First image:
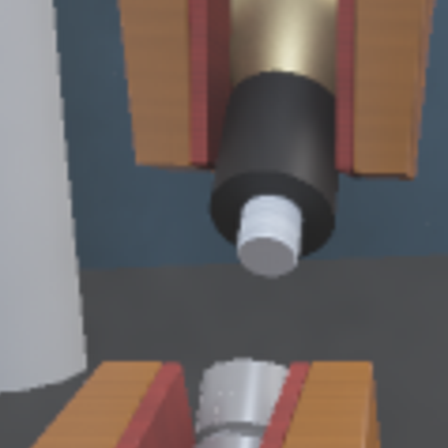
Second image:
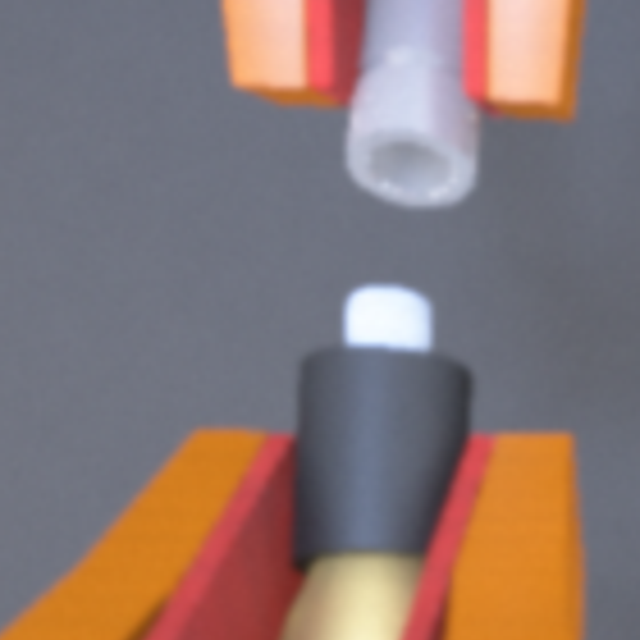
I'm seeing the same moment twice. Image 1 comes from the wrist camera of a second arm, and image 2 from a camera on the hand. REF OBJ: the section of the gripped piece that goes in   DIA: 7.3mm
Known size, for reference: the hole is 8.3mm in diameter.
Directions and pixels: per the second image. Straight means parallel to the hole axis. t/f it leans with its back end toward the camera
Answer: false

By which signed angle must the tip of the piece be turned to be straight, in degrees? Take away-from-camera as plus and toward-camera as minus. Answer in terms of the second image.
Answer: +9°

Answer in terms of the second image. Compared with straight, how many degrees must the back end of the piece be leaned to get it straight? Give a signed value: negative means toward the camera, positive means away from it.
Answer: -9°

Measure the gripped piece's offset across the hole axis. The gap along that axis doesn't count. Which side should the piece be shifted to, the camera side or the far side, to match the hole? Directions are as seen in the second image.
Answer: The far side, 1.9 mm.

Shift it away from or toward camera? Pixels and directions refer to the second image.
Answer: Away

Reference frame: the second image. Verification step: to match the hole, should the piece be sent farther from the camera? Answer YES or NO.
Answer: YES

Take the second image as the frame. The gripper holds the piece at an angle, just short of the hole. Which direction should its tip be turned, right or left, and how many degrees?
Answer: Right, 4 degrees
